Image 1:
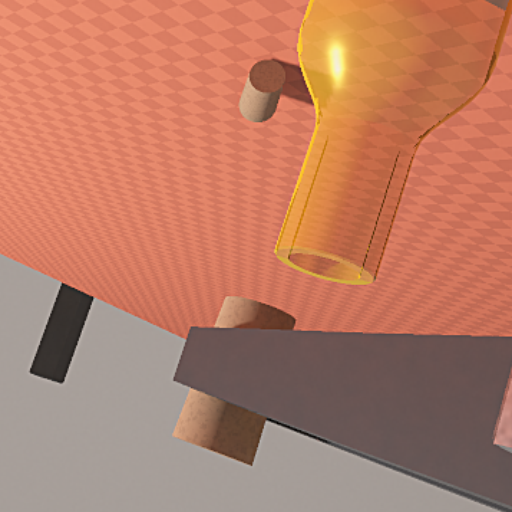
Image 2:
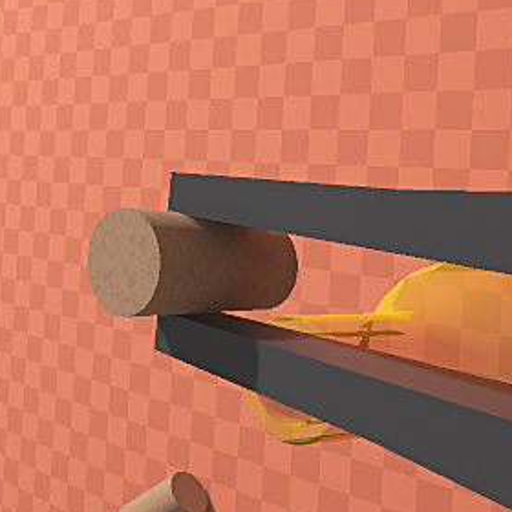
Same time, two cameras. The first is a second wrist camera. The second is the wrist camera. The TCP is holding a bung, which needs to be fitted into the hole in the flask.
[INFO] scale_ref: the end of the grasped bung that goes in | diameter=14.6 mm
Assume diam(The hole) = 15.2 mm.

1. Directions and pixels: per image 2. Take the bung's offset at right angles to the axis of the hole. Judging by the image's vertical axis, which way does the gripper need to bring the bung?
Down
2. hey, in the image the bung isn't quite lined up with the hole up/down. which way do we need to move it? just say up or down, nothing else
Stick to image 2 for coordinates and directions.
down
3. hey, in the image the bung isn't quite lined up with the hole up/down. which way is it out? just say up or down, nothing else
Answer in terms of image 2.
up
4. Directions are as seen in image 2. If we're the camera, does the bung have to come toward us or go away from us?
away from us
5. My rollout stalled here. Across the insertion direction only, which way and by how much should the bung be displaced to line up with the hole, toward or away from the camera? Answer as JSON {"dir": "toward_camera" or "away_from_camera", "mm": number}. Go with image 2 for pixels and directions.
{"dir": "away_from_camera", "mm": 10.8}
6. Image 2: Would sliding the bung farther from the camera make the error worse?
No
